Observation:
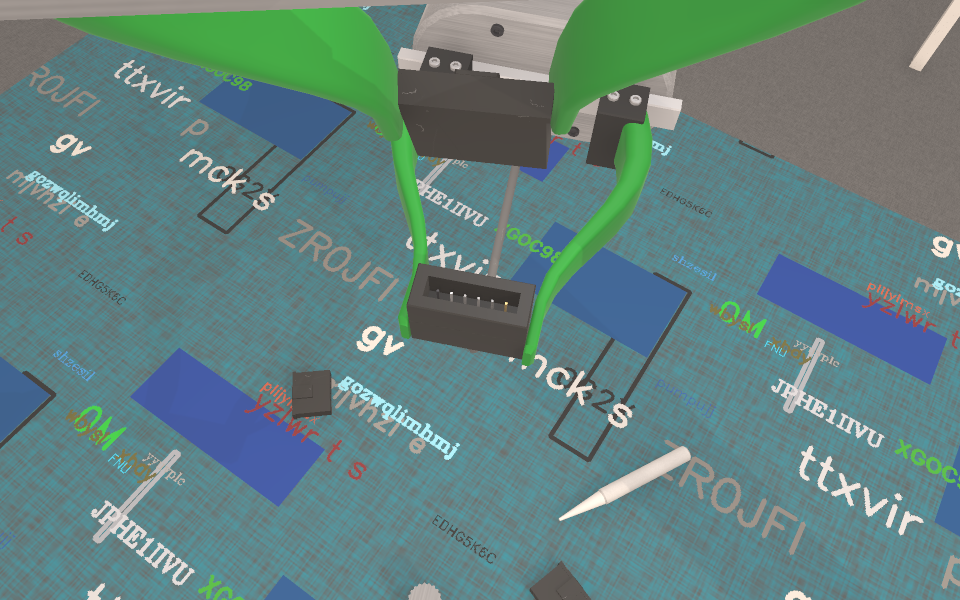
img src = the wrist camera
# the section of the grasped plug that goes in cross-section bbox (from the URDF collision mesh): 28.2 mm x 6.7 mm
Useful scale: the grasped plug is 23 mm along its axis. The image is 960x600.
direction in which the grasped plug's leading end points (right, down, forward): [0.09, 0.24, 0.97]
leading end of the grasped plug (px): x=483, y=148

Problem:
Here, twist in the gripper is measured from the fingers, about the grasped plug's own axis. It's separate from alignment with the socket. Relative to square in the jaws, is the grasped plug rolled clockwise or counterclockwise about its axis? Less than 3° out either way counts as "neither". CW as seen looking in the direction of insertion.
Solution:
clockwise
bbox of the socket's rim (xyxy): [422, 275, 520, 313]
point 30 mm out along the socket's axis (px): x=471, y=241

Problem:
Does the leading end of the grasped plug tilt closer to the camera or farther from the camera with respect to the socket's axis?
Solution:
farther
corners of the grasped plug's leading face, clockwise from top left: x=423, y=128, x=550, y=141, x=546, y=169, x=417, y=156
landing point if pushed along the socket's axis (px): x=480, y=293
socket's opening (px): x=471, y=294
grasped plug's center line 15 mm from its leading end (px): x=477, y=115

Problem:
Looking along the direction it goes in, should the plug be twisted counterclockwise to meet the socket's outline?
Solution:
No.

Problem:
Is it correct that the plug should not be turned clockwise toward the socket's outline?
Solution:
No
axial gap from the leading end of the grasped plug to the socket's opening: 67.2 mm

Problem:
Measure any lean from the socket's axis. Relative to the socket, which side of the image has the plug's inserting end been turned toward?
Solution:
Right

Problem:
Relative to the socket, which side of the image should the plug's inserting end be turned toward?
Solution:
Left
